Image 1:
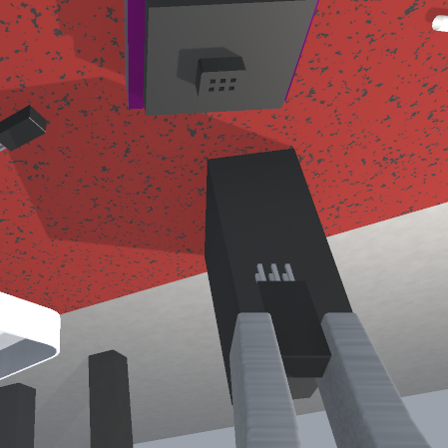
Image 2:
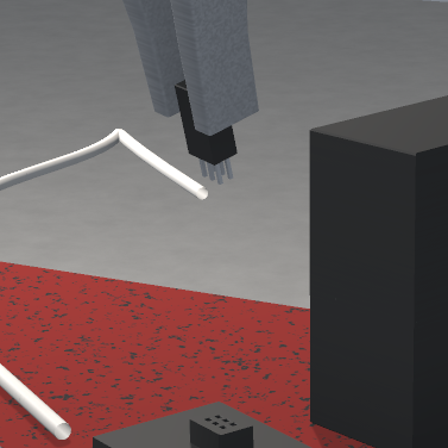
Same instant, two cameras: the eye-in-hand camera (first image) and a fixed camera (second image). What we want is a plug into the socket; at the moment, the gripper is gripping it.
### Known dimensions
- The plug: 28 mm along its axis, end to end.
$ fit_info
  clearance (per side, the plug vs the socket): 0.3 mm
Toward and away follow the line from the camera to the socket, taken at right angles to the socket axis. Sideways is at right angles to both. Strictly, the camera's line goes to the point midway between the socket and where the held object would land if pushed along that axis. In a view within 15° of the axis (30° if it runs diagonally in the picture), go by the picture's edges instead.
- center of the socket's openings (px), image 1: (221, 85)
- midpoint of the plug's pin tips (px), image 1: (272, 270)
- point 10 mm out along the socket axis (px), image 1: (227, 105)
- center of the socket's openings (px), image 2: (221, 421)
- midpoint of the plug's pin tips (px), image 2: (217, 177)
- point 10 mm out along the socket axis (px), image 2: (220, 388)
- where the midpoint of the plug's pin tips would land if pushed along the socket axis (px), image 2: (221, 421)
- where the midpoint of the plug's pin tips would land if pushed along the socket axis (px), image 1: (222, 85)
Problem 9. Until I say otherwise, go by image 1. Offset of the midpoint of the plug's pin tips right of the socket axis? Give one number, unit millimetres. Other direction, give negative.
0
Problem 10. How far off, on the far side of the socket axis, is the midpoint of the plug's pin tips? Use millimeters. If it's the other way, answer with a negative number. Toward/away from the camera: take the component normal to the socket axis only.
0
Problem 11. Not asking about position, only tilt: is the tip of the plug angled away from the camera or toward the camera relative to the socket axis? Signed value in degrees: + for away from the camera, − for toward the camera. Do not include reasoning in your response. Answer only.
16.0
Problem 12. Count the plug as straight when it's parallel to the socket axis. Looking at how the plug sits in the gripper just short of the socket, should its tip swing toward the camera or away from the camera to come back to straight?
Its tip should swing 16.0° toward the camera.
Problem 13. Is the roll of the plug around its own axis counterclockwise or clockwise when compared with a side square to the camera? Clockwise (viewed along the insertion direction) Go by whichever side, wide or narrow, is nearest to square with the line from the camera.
clockwise
